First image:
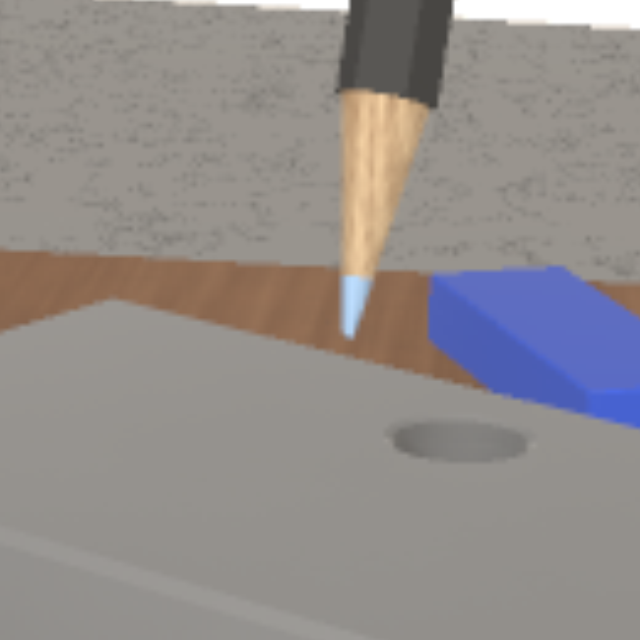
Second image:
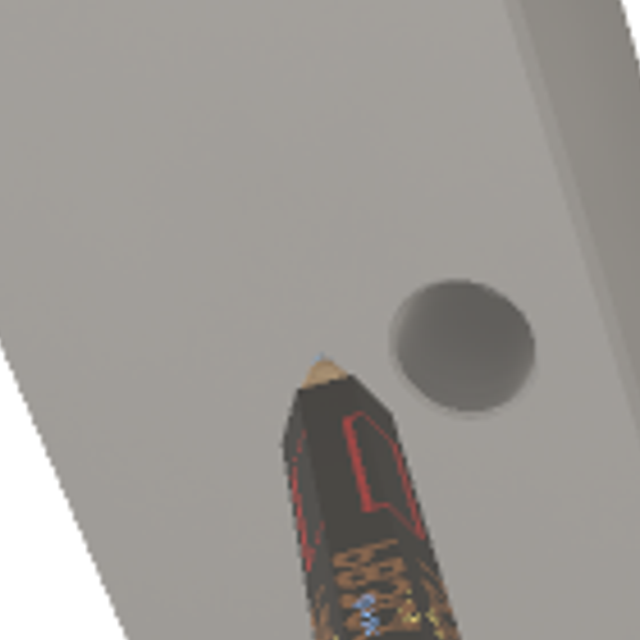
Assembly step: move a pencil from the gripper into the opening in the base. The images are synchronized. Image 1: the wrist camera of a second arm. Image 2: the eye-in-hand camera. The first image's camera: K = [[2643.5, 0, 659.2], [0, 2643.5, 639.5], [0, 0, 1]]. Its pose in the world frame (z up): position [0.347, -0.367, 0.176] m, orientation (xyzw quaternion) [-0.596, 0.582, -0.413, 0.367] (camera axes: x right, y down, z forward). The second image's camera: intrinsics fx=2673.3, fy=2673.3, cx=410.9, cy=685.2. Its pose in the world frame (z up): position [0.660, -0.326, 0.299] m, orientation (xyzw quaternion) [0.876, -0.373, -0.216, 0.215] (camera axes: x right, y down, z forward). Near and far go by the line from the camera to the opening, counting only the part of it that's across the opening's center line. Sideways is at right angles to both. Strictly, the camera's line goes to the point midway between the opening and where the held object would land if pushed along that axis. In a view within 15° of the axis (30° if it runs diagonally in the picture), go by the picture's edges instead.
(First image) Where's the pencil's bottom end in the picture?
(348,336)
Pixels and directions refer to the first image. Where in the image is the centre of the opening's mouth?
(460,437)
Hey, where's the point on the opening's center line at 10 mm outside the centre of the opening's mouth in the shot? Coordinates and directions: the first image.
(464,322)
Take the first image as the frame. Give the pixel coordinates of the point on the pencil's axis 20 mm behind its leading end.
(387,91)
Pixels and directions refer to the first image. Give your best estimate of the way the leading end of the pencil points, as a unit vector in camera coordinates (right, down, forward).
[-0.16, 0.99, 0.04]
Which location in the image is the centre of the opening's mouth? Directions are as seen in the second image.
(463,350)
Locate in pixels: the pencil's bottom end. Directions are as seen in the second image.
(320,358)
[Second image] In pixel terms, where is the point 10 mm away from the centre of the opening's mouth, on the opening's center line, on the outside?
(438,404)
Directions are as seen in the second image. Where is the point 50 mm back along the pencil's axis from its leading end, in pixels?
(370,570)
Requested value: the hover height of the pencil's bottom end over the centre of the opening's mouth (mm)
9.5 mm
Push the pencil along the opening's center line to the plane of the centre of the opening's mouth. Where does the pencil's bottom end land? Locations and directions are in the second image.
(348,308)
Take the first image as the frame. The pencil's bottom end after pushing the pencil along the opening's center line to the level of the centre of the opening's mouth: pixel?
(346,447)
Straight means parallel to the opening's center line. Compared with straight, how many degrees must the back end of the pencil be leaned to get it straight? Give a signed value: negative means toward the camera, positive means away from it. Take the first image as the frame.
-19.9°
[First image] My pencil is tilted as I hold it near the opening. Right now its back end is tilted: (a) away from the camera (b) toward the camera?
a
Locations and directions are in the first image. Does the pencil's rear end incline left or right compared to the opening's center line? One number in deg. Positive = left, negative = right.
-7.4
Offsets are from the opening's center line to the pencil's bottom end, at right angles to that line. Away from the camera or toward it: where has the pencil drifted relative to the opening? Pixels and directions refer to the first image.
Toward it
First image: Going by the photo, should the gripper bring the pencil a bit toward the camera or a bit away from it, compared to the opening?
A bit away from the camera, 3.6 mm.
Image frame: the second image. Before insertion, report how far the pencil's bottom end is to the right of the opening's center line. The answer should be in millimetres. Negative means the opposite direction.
-10.0
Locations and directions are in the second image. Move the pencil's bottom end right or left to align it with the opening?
right
